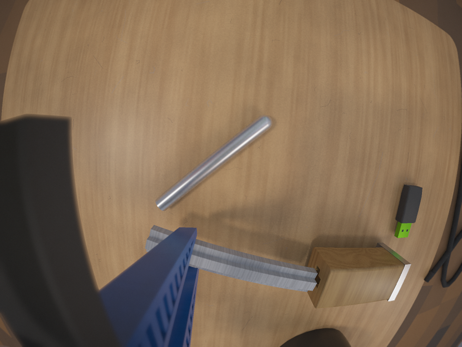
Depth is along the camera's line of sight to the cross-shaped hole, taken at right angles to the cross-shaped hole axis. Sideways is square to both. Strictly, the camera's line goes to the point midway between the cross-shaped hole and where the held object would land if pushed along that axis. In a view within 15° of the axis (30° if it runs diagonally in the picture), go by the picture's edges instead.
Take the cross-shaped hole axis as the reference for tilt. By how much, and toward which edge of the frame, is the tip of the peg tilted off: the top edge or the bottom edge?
8° toward the bottom edge

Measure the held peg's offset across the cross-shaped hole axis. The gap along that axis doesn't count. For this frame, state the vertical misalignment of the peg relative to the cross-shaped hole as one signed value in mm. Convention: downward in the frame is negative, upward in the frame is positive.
-1.8 mm

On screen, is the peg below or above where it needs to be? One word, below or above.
below

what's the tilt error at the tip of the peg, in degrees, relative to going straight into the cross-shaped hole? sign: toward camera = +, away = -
-7°

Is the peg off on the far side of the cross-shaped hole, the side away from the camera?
No
